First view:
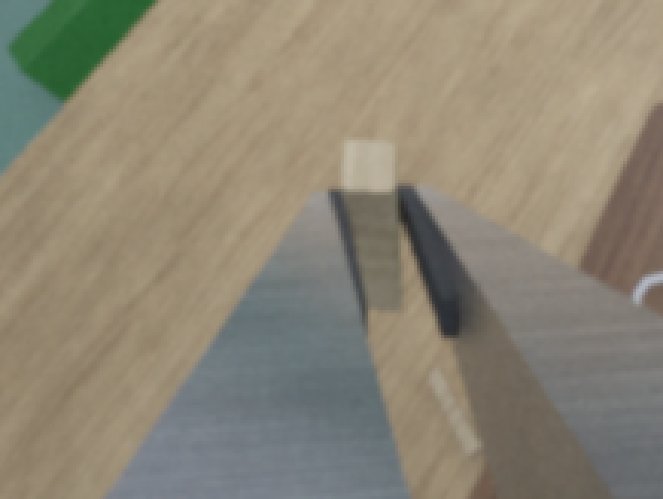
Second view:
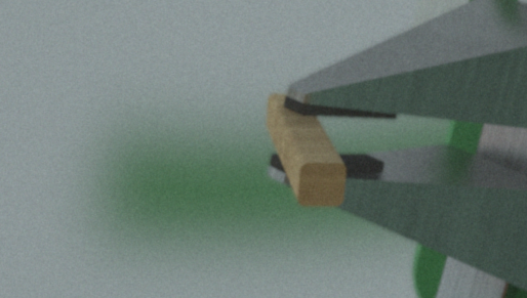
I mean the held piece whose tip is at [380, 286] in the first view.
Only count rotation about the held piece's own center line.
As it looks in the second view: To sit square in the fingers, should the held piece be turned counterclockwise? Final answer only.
no
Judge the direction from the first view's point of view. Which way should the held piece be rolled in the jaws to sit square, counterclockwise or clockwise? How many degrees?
counterclockwise, 11 degrees
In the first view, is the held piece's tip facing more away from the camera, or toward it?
away
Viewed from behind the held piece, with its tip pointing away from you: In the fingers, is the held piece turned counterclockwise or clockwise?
clockwise
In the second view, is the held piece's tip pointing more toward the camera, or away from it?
toward
